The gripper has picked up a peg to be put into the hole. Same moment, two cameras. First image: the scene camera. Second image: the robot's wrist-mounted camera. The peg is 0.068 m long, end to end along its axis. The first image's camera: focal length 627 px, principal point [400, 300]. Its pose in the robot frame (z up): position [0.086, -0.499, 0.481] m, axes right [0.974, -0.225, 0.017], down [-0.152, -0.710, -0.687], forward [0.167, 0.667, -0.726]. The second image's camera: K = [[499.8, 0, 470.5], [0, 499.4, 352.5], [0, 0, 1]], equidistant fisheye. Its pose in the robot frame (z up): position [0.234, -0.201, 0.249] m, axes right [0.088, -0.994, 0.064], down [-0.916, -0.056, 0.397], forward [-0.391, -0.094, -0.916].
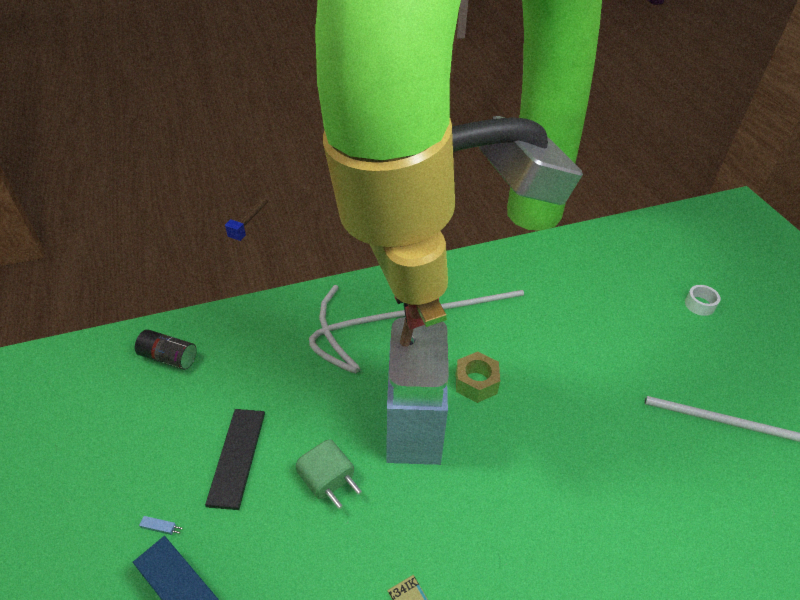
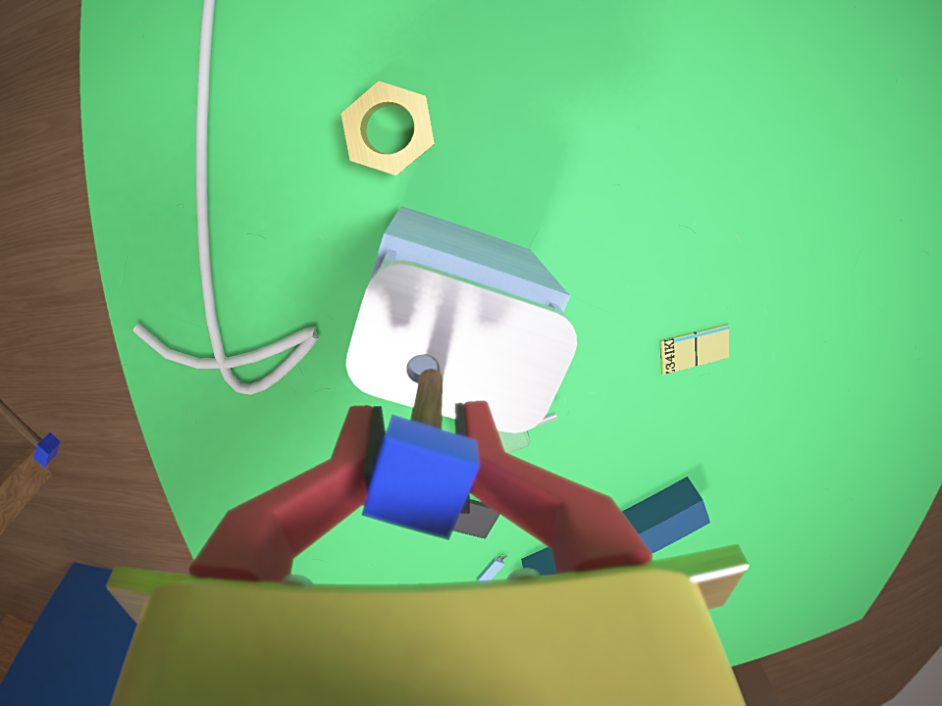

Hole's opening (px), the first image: [408, 339]
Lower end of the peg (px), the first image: [404, 342]
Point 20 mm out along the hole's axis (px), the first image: [409, 322]
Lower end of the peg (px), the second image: [430, 381]
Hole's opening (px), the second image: [422, 369]
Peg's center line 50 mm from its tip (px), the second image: [422, 451]
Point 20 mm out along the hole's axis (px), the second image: [420, 400]
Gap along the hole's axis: 0.8 mm
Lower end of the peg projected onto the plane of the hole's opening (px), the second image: [430, 379]
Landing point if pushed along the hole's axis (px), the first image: [404, 343]
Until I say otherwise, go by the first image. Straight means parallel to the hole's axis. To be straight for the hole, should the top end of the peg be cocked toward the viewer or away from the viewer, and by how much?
Toward the viewer, 4.3°
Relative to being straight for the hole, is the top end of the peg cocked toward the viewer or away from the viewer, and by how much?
Away from the viewer, 4.3°
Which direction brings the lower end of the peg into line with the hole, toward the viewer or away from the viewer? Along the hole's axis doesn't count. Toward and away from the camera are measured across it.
Away
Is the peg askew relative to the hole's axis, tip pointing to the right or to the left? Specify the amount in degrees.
Left, 7.8°
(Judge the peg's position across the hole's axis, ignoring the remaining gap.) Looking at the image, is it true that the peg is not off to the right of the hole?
Yes
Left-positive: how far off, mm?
2.6 mm
